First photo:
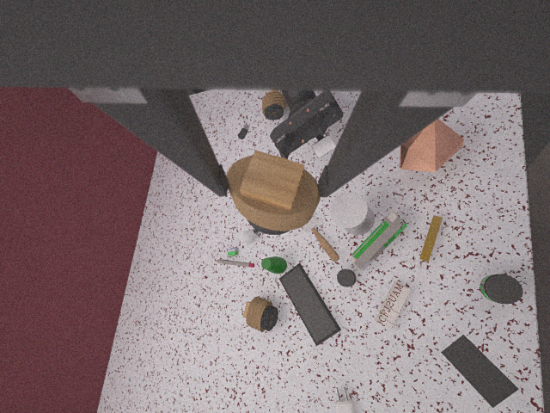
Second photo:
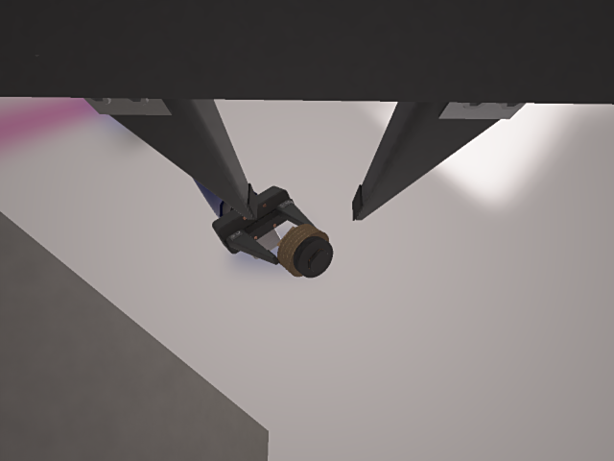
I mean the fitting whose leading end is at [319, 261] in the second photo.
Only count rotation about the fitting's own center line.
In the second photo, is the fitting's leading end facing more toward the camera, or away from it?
Toward
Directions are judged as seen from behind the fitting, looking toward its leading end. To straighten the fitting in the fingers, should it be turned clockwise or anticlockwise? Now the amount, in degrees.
18° anticlockwise
